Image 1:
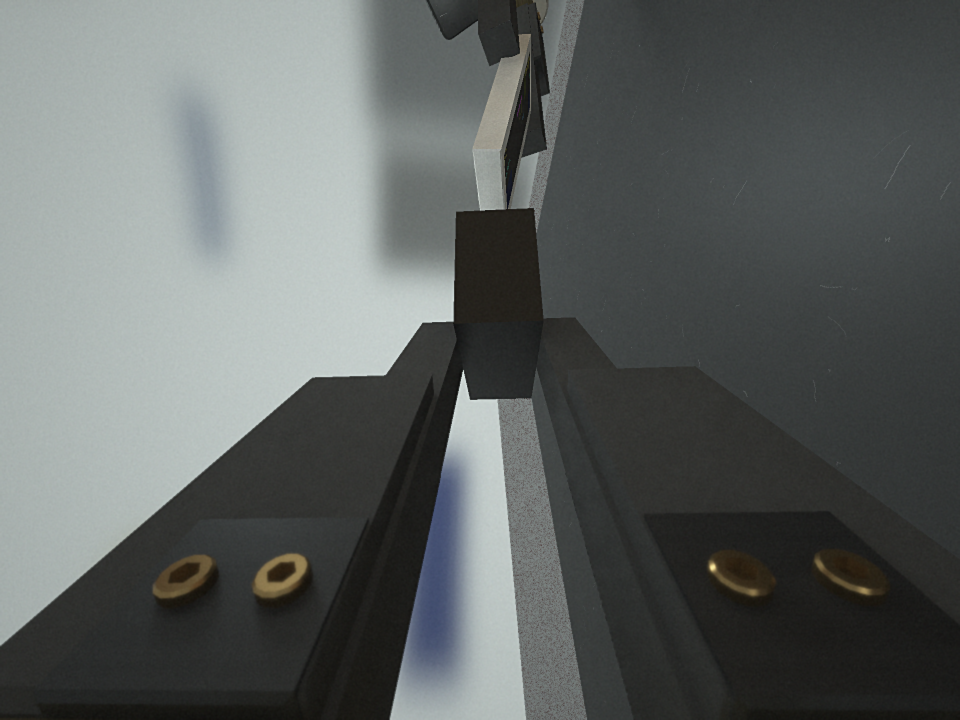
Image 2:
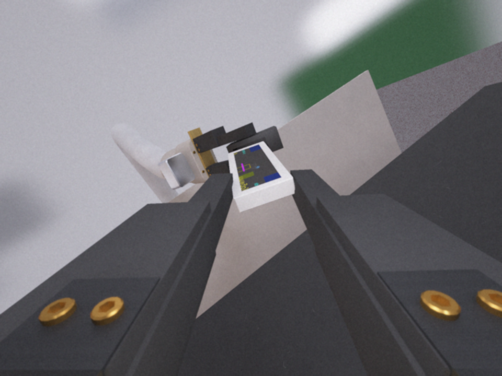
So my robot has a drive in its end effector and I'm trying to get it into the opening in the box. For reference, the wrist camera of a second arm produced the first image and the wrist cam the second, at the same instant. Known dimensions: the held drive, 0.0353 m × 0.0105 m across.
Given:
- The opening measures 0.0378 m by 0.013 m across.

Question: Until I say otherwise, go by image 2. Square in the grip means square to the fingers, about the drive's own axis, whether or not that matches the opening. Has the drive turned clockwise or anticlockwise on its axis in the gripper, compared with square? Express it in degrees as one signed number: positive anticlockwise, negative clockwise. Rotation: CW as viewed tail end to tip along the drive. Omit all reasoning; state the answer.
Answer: 14
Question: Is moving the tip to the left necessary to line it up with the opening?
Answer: no
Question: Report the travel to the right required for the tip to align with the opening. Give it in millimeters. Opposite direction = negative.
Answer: 2.2
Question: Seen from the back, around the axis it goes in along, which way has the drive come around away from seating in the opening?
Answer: Clockwise
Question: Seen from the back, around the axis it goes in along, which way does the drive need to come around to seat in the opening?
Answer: Counterclockwise
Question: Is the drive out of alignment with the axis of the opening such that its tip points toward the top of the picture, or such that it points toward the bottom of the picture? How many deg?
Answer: up, 7 deg
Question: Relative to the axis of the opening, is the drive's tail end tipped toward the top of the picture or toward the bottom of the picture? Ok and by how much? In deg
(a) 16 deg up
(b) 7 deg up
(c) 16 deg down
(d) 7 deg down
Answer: d
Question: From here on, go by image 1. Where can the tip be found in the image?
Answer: (490, 193)
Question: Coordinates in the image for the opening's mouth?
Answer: (495, 261)
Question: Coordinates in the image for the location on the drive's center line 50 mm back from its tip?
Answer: (508, 122)
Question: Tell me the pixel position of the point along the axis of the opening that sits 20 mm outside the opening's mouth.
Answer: (494, 219)
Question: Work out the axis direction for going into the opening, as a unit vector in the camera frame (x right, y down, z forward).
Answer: [0.01, 0.90, -0.43]
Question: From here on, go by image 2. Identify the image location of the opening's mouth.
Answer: (250, 148)
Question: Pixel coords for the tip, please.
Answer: (247, 152)
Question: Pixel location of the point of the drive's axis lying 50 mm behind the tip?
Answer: (254, 170)
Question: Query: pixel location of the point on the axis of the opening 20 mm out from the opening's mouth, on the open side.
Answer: (250, 151)
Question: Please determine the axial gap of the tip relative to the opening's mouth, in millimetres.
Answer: 31.9 mm
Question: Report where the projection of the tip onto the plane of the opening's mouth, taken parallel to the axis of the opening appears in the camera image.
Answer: (248, 148)
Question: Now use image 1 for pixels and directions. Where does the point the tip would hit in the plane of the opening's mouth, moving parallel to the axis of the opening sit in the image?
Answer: (492, 258)
